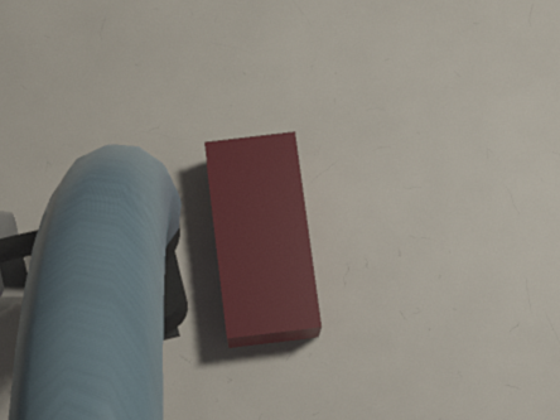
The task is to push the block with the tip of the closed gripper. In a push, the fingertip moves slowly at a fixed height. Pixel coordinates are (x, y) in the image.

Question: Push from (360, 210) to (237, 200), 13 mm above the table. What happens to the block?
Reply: It slides, and turns counterclockwise by about 35° (seen from above).

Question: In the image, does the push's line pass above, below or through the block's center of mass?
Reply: Above it

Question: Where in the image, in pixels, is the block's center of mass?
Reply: (261, 240)
